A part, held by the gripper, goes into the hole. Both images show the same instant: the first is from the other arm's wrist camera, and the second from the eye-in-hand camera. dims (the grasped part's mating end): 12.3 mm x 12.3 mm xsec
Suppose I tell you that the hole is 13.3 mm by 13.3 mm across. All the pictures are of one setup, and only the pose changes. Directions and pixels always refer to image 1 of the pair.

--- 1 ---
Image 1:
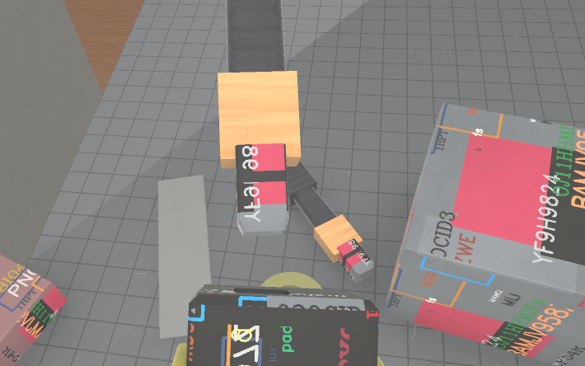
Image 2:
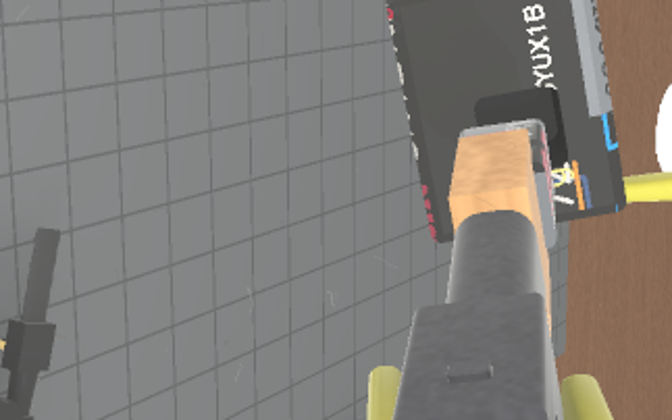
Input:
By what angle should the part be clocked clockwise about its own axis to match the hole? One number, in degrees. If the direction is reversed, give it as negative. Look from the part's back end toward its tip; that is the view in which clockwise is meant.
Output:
-1
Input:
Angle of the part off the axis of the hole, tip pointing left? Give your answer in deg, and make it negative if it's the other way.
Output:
-5
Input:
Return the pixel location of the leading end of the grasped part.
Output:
(262, 233)
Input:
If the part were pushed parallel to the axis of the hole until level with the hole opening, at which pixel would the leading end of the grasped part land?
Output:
(260, 290)

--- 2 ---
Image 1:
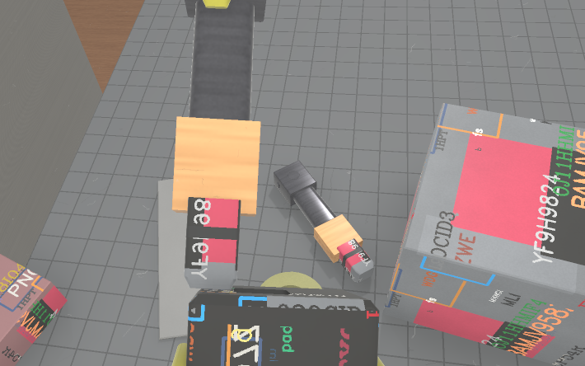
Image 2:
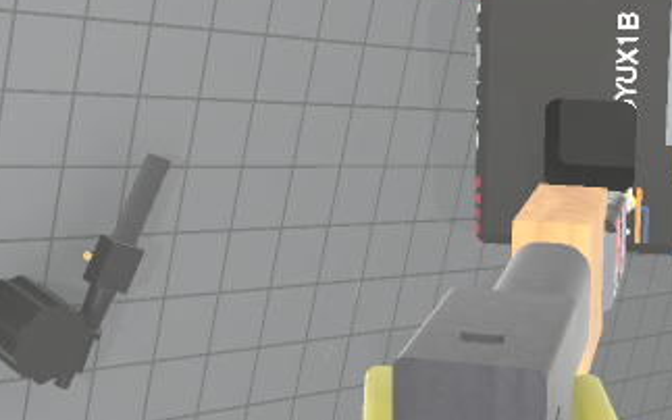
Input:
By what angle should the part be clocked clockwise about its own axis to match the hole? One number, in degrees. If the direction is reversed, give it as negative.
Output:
0
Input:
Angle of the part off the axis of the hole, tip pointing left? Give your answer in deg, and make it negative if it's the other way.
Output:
+1
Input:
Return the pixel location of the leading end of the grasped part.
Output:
(210, 287)
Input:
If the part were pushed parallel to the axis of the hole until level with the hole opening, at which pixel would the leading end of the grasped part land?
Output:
(210, 289)

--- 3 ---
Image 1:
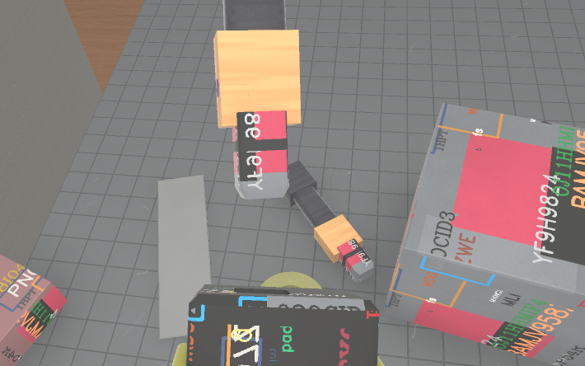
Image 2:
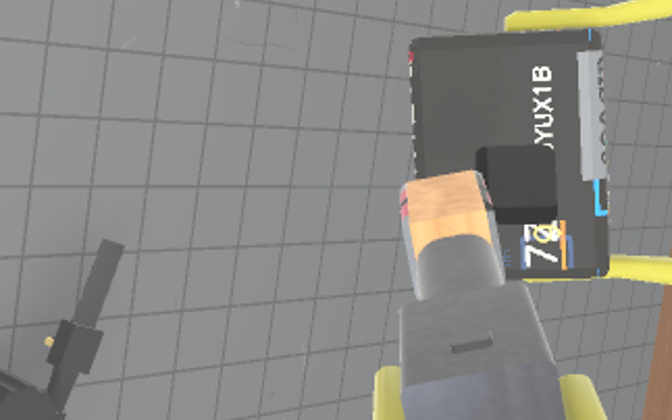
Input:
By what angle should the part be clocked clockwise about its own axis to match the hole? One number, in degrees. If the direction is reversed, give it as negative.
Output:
+7
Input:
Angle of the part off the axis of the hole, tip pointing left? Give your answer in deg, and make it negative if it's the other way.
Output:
-5
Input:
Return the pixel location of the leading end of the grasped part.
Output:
(261, 196)
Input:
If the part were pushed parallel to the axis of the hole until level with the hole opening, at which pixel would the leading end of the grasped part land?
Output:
(257, 288)

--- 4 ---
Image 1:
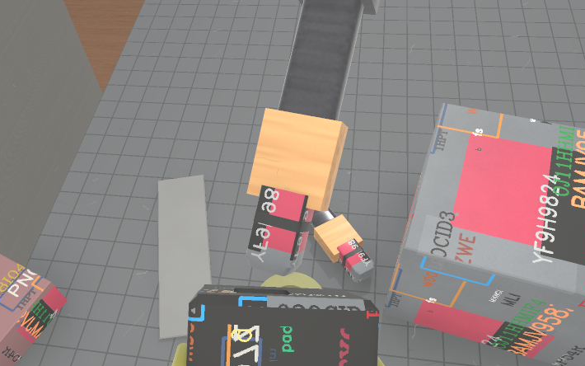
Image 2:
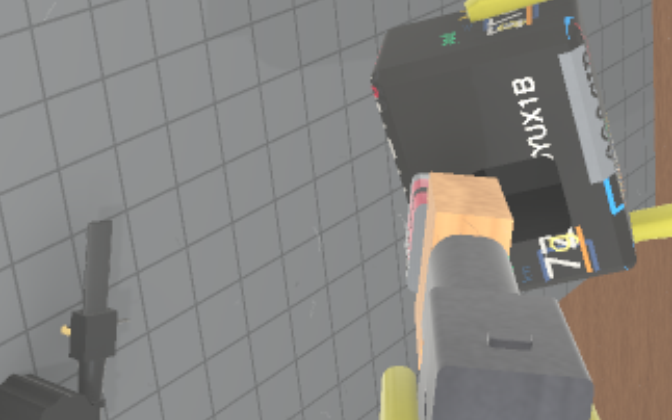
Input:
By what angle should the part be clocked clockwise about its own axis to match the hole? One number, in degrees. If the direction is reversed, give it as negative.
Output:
-22
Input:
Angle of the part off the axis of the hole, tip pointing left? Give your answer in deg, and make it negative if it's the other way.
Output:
+11
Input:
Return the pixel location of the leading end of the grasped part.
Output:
(271, 269)
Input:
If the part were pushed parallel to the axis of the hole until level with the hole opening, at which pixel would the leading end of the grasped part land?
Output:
(271, 288)

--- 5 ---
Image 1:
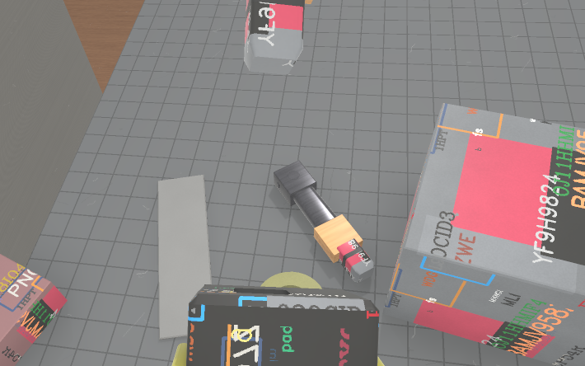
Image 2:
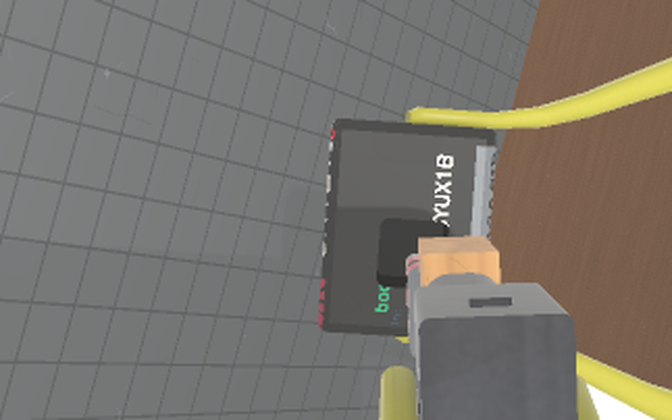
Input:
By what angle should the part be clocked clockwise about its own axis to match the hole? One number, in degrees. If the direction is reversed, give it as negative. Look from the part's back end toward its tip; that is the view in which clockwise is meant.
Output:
+6
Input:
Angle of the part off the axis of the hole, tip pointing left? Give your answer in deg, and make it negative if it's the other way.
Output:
0
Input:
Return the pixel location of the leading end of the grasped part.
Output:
(271, 66)
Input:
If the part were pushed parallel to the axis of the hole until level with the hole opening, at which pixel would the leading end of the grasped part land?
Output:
(262, 292)
